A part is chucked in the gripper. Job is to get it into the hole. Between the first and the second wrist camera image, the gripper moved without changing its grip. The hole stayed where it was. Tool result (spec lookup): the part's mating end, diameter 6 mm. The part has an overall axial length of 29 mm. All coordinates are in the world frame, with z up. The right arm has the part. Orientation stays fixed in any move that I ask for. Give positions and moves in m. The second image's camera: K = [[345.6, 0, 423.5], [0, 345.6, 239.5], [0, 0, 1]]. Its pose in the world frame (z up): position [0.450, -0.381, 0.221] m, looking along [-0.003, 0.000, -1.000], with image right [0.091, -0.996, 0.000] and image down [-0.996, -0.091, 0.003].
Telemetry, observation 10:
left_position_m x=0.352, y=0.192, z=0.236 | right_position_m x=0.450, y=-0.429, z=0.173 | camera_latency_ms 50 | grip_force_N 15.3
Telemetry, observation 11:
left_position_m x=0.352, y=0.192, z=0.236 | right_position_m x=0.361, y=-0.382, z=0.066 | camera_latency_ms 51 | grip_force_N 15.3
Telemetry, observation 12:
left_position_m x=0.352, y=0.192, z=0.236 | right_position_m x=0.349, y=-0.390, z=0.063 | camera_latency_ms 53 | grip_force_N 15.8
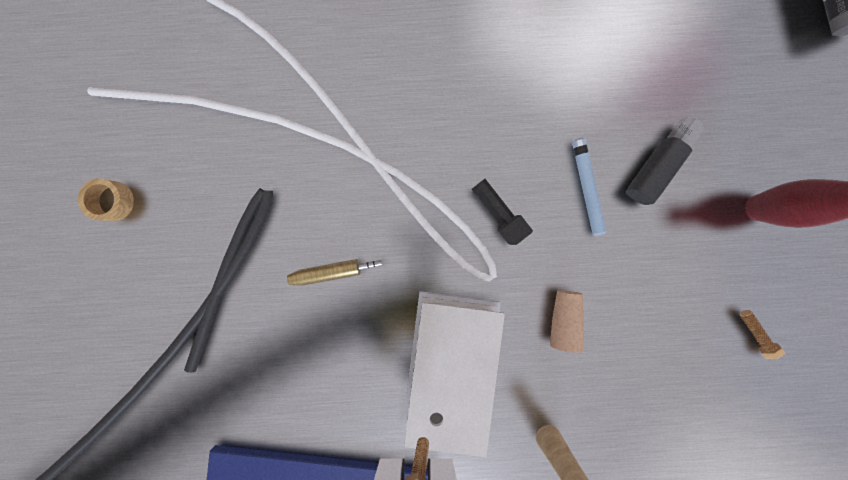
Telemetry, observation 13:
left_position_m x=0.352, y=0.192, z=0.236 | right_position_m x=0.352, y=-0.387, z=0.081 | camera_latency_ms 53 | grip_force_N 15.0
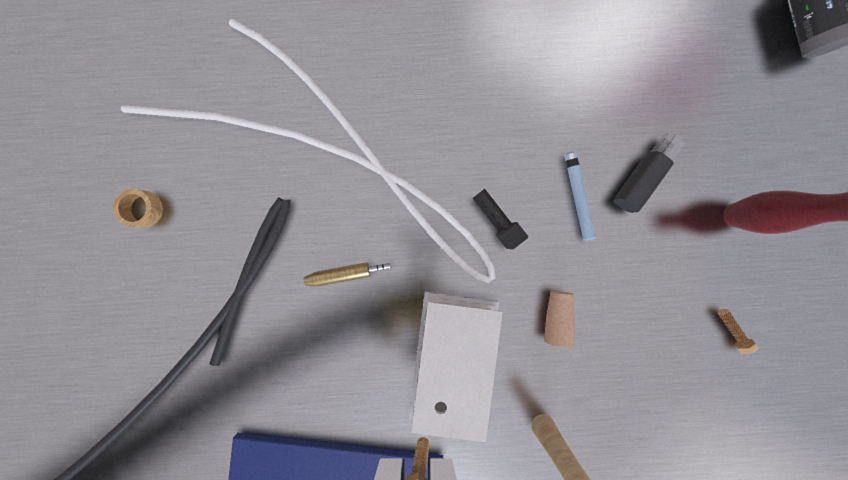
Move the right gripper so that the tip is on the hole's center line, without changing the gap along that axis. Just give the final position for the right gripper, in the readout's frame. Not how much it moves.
x=0.352, y=-0.397, z=0.081
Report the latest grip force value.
15.0 N
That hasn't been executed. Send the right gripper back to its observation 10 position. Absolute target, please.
x=0.450, y=-0.429, z=0.173
